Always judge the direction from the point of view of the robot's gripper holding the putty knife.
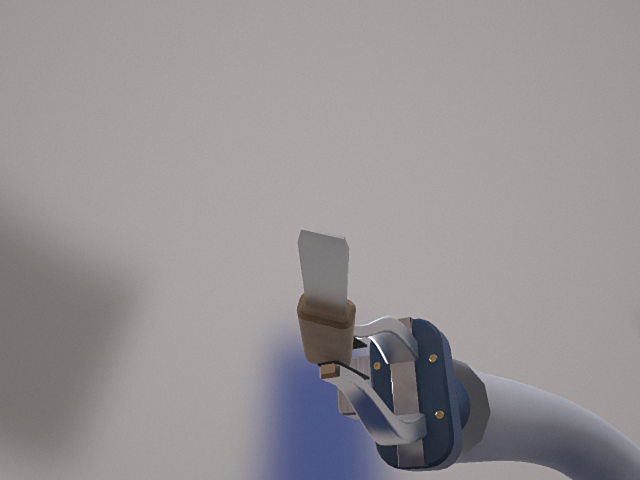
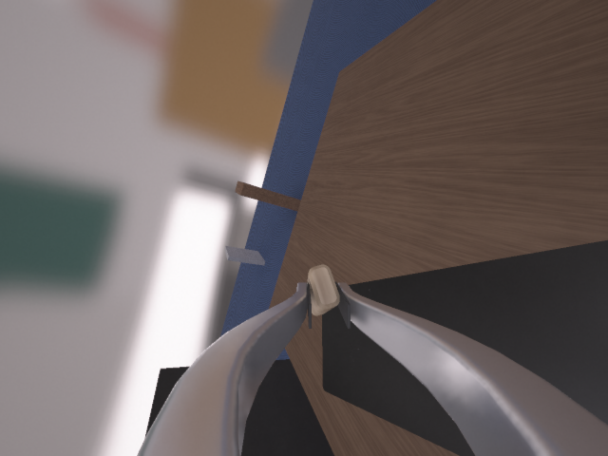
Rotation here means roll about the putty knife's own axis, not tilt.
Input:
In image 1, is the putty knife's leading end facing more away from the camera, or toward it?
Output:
toward
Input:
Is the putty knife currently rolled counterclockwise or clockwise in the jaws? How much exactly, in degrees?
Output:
counterclockwise, 17°
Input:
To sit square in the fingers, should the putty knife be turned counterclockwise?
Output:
no
